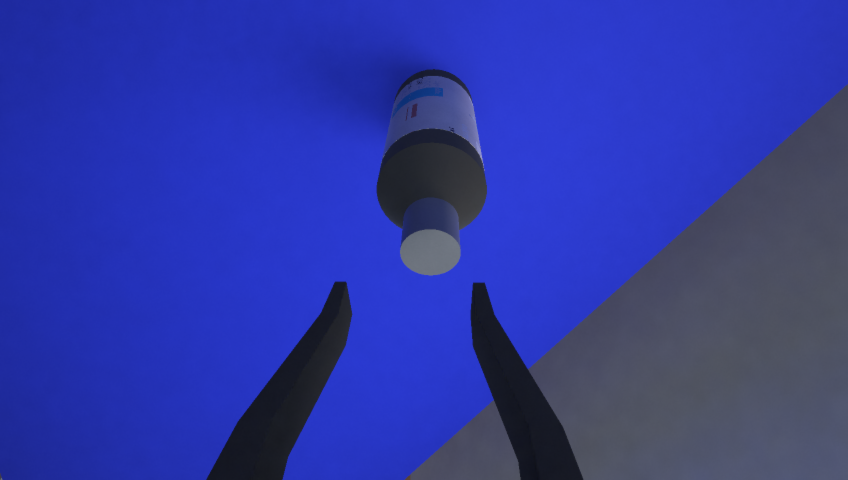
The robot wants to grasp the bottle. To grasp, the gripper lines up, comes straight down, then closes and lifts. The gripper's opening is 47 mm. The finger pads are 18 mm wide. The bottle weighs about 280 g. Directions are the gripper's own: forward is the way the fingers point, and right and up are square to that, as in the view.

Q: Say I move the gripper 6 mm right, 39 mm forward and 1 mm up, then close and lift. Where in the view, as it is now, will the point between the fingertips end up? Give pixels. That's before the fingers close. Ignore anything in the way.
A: [428, 233]

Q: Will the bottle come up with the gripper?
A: Yes.

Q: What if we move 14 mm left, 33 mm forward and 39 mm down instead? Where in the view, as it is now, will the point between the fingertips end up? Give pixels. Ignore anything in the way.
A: [388, 304]

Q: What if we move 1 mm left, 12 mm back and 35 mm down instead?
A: [410, 378]
